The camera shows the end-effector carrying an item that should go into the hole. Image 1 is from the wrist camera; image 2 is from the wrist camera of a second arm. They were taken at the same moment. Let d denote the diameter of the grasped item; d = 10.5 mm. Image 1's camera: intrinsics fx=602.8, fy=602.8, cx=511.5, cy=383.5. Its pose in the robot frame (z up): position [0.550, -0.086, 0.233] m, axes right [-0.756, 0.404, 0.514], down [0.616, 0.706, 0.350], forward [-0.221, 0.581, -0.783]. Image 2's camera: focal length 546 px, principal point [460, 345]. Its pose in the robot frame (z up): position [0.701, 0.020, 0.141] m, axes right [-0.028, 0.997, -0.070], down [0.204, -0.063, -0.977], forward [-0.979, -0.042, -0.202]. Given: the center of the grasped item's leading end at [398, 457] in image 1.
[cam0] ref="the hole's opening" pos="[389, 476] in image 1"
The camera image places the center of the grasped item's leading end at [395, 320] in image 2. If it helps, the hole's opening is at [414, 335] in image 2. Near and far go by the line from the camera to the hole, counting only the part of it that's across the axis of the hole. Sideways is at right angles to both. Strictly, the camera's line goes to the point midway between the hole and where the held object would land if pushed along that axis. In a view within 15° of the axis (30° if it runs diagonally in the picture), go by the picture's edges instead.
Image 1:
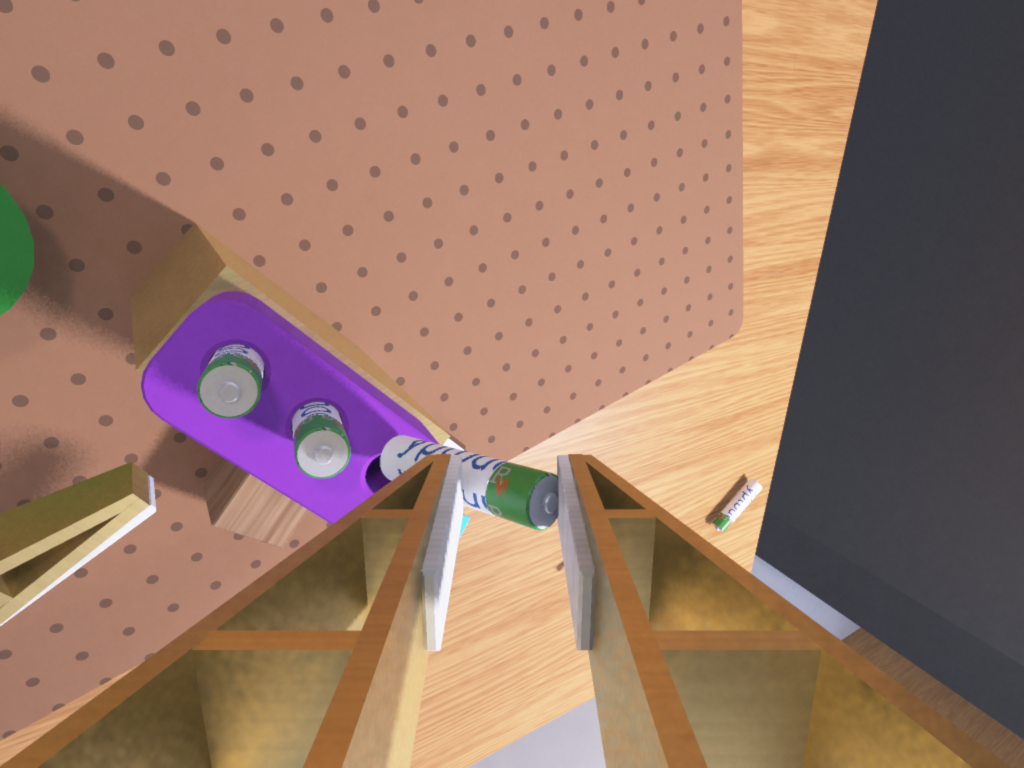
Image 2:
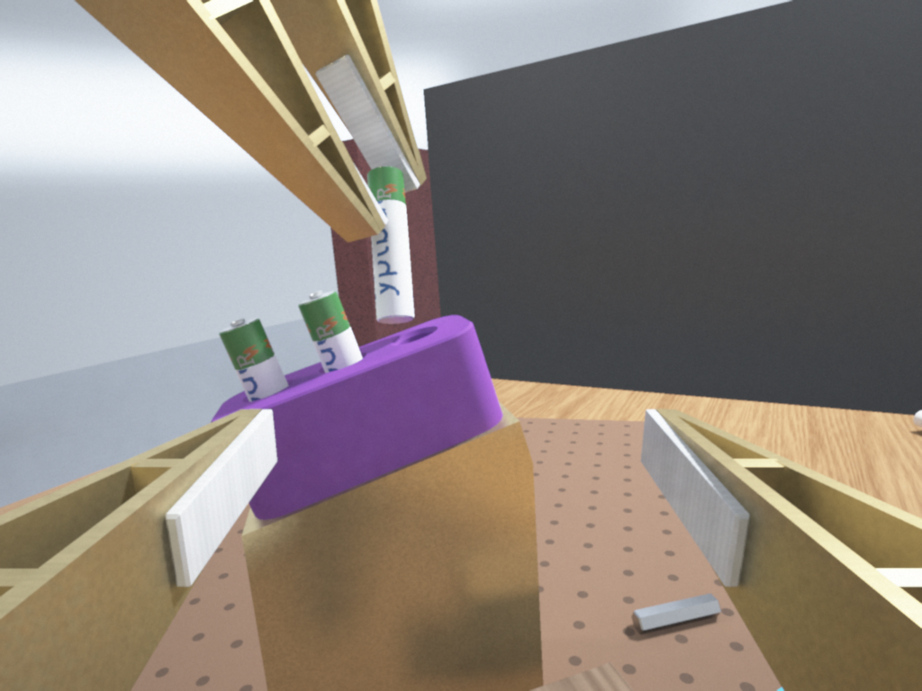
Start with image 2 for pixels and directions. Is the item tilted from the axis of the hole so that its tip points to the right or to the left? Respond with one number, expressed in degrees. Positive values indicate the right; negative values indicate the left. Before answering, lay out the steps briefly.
Tip at [395, 320]
30 mm back along its center line: [388, 219]
If it were straight, that would be at [357, 216]
The difference has a component of 28.6 px to the right
At about 3.59 px/mm, that's 28.6 / 3.59 = 8.0 mm
Its back end leans asin(8.0 / 30) = 15° that way, so its tip points to the left
Answer: -15
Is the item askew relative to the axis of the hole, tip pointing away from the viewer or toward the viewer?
toward
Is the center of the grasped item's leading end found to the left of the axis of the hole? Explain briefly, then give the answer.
Tip at [395, 320], hole at [414, 335]
Gap along the axis ≈ 4.8 mm
Pushed straight in, it lands at [401, 336]
Its miss has a component of 12.3 px to the left
Scale that way ≈ 3.59 px/mm
Offset = 12.3 / 3.59 = 3.4 mm
Answer: yes
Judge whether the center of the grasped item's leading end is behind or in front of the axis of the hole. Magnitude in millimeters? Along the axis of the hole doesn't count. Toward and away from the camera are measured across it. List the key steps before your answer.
Image 2: tip at [395, 320], hole at [414, 335]
Image 1: tip at [398, 457], hole at [389, 476]
Let g be the gap along the axis, d the offset away from image 2's camera, and s the offset to the right in image 2
s ≈ -3.4 mm
In image 2 it looks 5.8 mm out along the axis: 0.98 g + 0.2 d = 5.8
In image 1 it looks 3.6 mm across the axis (right is positive): 0.92 d + 0.39 s = 3.6
Solving: g = 4.8 mm, d = 5.4 mm
Answer: behind, 5.4 mm
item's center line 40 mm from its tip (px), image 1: [530, 497]
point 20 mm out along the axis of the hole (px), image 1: [405, 510]
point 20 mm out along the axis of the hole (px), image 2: [389, 266]
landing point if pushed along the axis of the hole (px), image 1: [394, 451]
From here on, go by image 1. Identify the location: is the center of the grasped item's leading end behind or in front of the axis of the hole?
in front
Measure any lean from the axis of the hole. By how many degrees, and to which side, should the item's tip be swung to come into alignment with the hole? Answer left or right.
25 degrees, right
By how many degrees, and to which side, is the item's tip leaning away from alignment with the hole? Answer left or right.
25 degrees, left
